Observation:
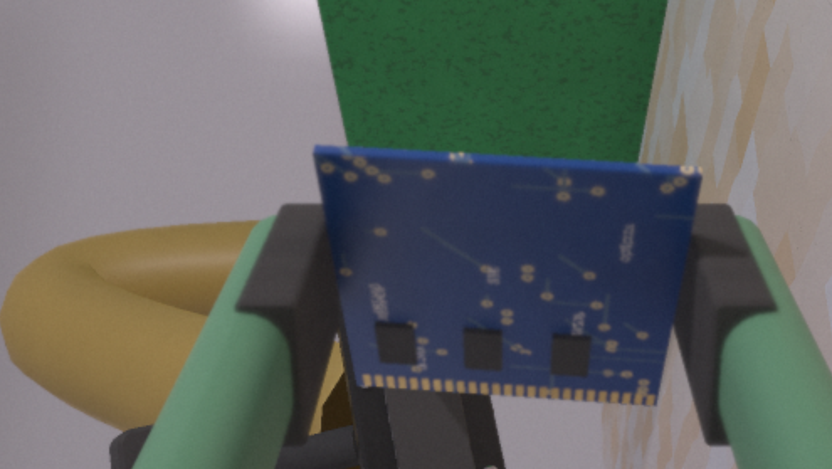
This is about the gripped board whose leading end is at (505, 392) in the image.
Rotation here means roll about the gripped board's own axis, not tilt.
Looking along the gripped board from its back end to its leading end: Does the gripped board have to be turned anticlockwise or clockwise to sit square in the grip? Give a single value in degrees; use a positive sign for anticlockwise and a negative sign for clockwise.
4
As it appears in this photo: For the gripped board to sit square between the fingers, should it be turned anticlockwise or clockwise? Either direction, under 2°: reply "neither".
anticlockwise
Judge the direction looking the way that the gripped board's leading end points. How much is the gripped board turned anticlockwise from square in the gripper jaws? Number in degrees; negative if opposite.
-4
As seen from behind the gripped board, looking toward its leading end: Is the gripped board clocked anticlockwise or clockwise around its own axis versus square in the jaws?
clockwise
